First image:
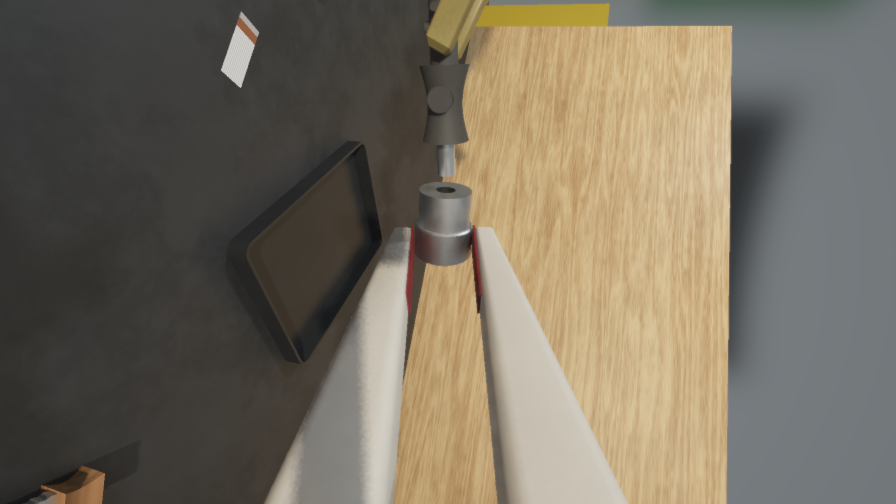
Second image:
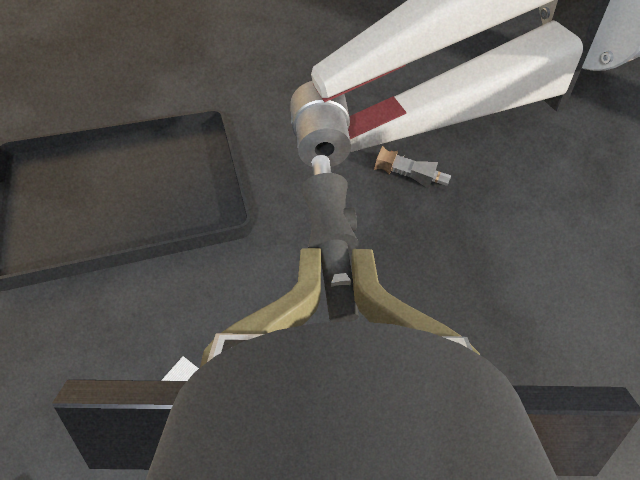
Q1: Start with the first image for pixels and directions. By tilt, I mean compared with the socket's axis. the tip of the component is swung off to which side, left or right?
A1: right

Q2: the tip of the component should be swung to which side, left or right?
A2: left

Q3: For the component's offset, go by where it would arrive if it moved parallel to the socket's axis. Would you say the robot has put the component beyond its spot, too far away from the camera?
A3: Yes

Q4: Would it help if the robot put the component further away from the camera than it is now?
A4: No

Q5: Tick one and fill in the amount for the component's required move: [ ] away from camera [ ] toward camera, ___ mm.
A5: Toward camera, 2.1 mm
